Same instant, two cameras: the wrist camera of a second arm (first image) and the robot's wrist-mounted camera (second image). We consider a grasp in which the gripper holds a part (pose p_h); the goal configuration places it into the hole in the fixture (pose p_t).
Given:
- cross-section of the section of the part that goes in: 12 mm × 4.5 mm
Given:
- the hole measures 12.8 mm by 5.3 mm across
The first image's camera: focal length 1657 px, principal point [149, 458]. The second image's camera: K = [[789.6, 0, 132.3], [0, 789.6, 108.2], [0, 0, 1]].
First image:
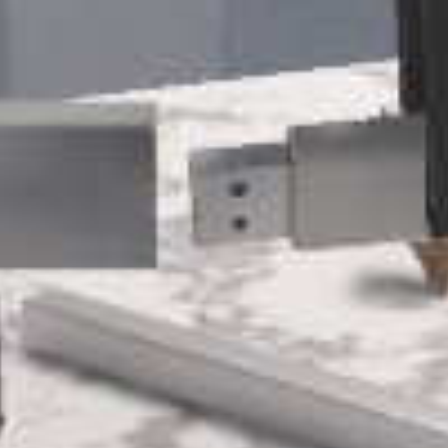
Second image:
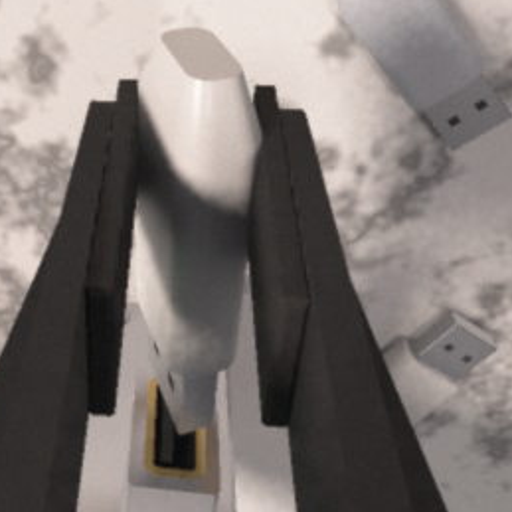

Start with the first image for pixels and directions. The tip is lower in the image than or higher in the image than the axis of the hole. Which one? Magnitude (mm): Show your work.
Tip at [190, 199], hole at [156, 185]
Gap along the axis ≈ 4.2 mm
Pushed straight in, it lands at [156, 199]
Its miss has a component of 14.1 px down in the image
Scale that way ≈ 8.34 px/mm
Offset = 14.1 / 8.34 = 1.7 mm
Final answer: 1.7 mm lower
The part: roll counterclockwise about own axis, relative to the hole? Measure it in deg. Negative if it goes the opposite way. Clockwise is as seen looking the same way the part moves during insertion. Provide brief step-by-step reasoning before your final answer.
Across its tip, its midline runs from [188, 160] to [193, 237]
Matched to the hole, that would run from [187, 151] to [194, 246]
So it's rolled about 21° counterclockwise
Final answer: 21
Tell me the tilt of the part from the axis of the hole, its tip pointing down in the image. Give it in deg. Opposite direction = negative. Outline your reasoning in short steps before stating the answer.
Tip at [190, 199]
20 mm back along its center line: [354, 184]
If it were straight, that would be at [355, 199]
The difference has a component of 15.0 px up in the image
At about 8.34 px/mm, that's 15.0 / 8.34 = 1.8 mm
Its rear end leans asin(1.8 / 20) = 5° that way, so its tip points down in the image
Final answer: 5
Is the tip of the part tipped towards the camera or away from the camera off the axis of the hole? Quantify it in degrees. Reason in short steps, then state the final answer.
If it were straight, the part would be seen about 90° from end-on
It's seen about 92° from end-on
Its rear end leans 92 - 90 = 2° away from the camera, so its tip points towards the camera
Final answer: 2° towards
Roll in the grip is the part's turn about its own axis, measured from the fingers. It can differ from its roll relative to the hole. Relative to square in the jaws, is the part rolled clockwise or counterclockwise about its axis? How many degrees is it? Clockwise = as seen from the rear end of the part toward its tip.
21° counterclockwise
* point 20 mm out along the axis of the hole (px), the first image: [321, 185]
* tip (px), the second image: [179, 390]
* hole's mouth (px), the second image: [175, 425]
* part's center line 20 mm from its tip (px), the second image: [186, 273]
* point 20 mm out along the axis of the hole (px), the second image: [193, 303]
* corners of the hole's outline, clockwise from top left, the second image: [156, 383], [196, 387], [196, 472], [152, 467]
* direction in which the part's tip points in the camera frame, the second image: [-0.01, 0.84, 0.54]
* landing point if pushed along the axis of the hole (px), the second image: [175, 413]
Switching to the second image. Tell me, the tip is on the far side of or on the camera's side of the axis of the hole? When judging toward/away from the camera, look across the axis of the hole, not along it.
far side
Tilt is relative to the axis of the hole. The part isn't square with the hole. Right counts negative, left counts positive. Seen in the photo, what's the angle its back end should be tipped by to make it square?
-3°
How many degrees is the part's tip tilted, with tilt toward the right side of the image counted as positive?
3°
